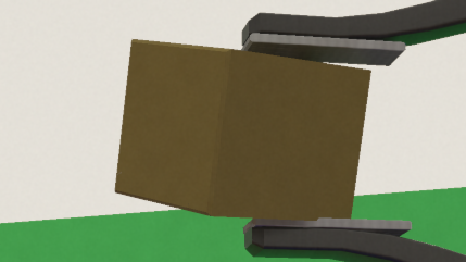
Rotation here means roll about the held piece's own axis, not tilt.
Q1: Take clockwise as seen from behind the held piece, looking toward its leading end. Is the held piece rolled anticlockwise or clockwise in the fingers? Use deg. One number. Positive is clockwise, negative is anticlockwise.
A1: -18
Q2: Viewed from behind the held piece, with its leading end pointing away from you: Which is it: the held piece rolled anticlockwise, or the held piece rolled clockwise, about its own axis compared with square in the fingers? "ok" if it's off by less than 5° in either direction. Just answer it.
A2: Anticlockwise
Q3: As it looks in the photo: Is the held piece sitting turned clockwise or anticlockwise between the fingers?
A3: Clockwise
